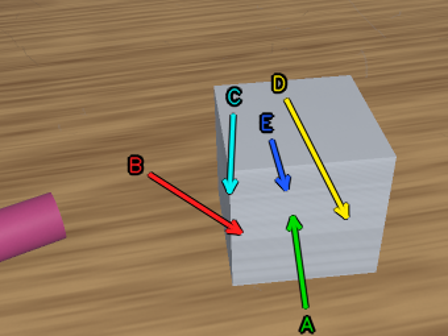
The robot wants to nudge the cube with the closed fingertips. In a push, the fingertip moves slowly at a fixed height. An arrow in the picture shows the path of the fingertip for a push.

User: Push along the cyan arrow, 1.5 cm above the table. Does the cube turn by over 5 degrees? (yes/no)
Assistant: yes

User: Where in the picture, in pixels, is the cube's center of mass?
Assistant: (293, 177)

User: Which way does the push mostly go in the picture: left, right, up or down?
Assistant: down

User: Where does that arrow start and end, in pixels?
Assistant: From (233, 115) to (229, 191)
